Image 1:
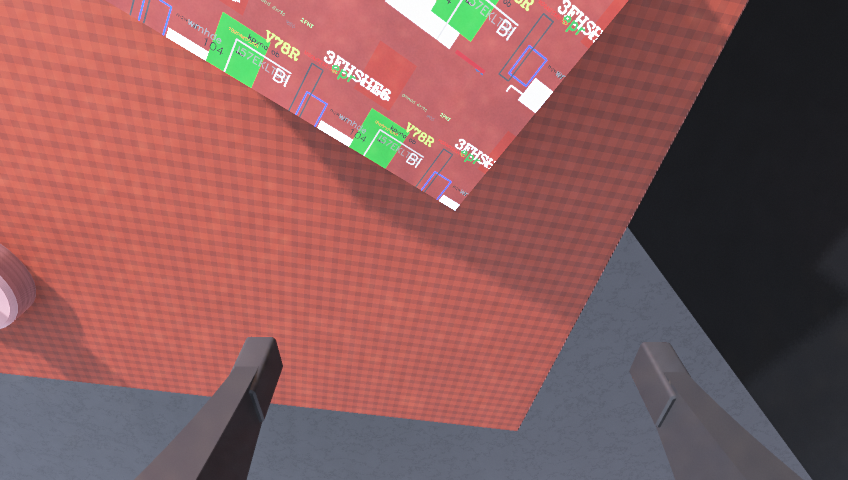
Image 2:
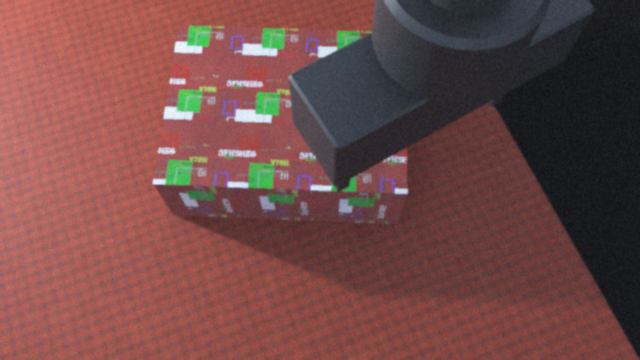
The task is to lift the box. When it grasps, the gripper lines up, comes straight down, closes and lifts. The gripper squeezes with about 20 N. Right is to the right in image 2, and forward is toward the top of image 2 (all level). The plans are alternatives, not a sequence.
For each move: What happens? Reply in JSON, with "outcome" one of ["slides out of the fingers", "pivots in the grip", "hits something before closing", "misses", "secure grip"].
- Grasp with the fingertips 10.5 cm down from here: {"outcome": "slides out of the fingers"}
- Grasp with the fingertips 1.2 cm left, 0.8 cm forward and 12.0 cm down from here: {"outcome": "slides out of the fingers"}
